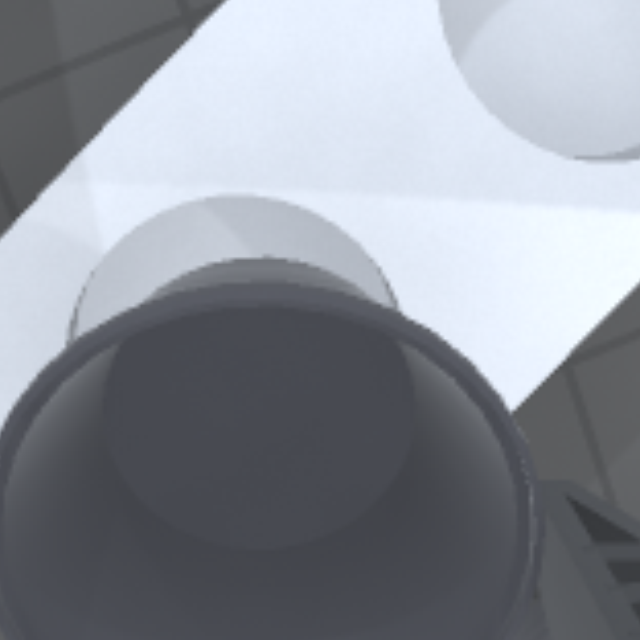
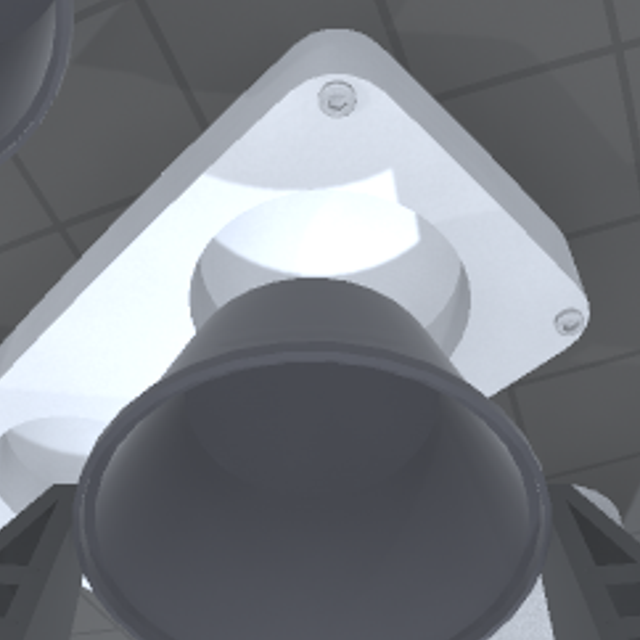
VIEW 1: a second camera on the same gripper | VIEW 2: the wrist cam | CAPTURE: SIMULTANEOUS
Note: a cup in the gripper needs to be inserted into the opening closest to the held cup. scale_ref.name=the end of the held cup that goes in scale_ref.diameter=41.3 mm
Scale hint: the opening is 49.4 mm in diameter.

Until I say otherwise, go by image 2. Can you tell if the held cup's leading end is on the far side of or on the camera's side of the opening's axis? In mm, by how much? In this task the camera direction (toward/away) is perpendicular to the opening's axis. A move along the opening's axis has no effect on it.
0.8 mm to the camera's side

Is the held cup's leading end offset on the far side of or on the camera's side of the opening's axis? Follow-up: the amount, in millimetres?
0.8 mm to the camera's side

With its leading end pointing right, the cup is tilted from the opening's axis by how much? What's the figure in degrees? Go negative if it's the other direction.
-1

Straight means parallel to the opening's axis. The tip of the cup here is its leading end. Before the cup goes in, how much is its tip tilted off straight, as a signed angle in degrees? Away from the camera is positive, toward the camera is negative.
+11°

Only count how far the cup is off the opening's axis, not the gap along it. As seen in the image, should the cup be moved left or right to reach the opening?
Right

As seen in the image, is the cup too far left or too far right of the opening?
Too far left
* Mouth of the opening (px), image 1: (237, 367)
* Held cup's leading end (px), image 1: (259, 412)
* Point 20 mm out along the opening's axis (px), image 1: (239, 402)
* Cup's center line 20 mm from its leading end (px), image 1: (259, 490)
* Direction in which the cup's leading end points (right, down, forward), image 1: [0.00, -0.36, 0.93]
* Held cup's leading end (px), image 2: (312, 397)
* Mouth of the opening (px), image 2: (329, 310)
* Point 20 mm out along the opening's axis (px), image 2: (328, 392)
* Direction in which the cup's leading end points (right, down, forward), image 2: [0.00, -0.50, 0.86]
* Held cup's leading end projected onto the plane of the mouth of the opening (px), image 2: (315, 306)
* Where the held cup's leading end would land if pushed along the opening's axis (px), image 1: (255, 373)

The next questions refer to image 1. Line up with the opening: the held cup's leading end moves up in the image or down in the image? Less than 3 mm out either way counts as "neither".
neither

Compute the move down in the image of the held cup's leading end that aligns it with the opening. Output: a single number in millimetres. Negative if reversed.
-0.8
